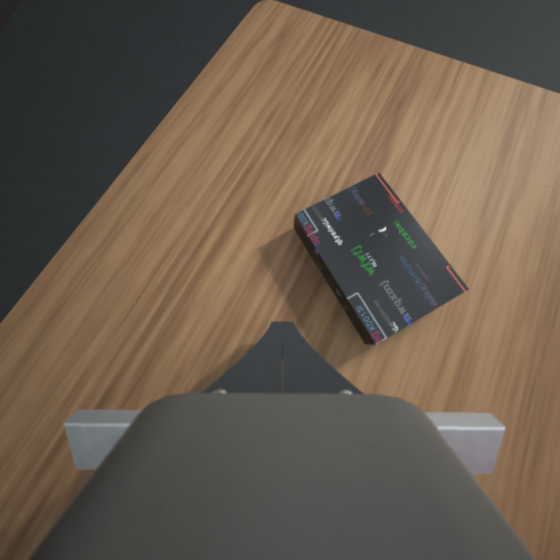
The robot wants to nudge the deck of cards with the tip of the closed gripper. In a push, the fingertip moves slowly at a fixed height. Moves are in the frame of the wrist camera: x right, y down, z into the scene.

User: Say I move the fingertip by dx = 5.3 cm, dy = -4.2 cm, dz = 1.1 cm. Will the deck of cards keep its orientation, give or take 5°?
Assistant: Yes.

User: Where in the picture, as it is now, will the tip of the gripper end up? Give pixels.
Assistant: (366, 262)

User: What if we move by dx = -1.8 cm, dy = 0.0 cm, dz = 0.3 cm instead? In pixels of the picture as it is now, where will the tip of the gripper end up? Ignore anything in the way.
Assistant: (251, 331)
